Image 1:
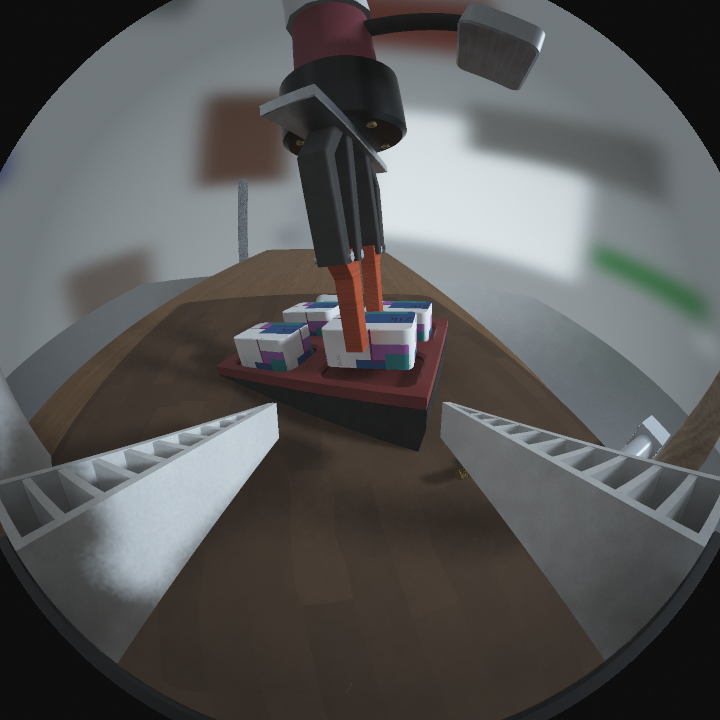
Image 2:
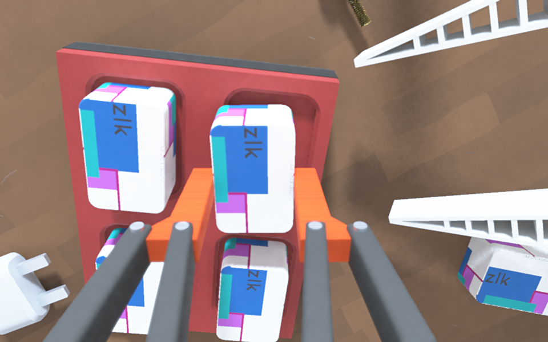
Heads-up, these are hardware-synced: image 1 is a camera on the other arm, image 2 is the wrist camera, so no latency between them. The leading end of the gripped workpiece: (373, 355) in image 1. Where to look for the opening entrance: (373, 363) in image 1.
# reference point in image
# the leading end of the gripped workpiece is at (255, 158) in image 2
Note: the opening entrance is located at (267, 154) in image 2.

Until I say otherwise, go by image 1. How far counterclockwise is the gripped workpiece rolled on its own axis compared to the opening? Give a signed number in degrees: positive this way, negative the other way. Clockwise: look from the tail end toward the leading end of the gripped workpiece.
6
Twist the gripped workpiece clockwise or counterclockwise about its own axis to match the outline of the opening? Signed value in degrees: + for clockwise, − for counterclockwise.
6
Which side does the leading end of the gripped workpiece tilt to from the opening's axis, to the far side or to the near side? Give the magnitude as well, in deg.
0°
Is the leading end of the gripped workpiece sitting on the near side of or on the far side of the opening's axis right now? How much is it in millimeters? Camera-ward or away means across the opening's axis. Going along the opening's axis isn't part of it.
Far side, 5.4 mm
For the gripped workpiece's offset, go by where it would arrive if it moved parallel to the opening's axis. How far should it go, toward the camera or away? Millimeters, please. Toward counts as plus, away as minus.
+5.4 mm
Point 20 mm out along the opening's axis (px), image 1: (370, 333)
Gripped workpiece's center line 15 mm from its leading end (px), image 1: (371, 333)
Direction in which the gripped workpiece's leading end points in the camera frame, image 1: [0.11, 0.89, 0.44]
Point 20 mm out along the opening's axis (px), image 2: (266, 173)
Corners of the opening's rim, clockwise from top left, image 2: (228, 90), (318, 99), (300, 209), (221, 202)
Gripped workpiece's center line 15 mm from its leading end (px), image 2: (254, 172)
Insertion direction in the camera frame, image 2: [-0.01, -0.46, 0.89]
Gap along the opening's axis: 2.8 mm
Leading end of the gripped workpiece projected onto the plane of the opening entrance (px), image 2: (255, 155)
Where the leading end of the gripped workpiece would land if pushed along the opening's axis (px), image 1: (374, 359)
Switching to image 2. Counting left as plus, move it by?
-5.4 mm
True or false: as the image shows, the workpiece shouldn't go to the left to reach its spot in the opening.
True
